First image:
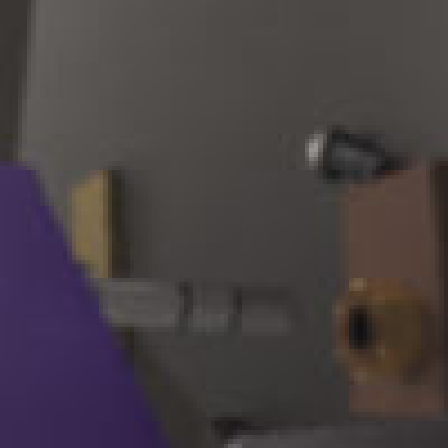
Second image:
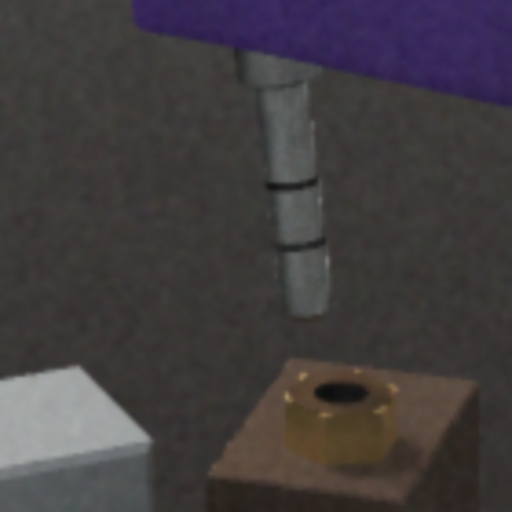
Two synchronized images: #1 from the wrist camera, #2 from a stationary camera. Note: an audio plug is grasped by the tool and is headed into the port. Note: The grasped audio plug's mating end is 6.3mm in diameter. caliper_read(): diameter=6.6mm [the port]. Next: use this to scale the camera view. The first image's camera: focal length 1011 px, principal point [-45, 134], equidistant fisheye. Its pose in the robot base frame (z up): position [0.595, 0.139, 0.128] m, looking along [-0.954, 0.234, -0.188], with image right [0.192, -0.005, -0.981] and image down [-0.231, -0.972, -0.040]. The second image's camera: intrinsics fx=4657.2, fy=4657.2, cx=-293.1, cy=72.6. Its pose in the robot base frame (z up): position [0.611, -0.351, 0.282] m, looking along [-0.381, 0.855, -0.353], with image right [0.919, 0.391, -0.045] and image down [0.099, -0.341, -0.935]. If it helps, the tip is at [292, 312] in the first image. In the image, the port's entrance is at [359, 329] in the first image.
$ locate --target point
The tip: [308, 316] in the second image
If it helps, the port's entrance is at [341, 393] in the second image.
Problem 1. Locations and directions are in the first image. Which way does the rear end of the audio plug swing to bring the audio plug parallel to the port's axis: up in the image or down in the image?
Down

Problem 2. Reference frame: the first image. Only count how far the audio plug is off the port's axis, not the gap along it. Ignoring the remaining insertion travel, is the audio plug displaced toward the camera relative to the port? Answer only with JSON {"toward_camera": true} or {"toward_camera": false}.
{"toward_camera": false}

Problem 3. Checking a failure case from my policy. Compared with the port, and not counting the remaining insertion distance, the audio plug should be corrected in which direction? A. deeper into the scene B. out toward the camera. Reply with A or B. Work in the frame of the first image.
B

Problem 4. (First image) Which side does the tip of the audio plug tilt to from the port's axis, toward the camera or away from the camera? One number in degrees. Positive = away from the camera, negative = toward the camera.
-9

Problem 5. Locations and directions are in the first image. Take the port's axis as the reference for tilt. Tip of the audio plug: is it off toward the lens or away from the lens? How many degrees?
Toward the lens, 9°
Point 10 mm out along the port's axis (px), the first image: [299, 332]
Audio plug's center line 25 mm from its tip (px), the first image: [124, 302]
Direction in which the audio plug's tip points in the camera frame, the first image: [1.00, 0.09, 0.03]
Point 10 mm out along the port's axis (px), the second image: [341, 316]
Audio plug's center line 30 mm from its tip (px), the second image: [279, 75]
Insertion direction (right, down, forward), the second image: [0.05, 0.93, 0.35]
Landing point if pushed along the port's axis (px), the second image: [308, 377]
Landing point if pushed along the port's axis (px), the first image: [339, 310]
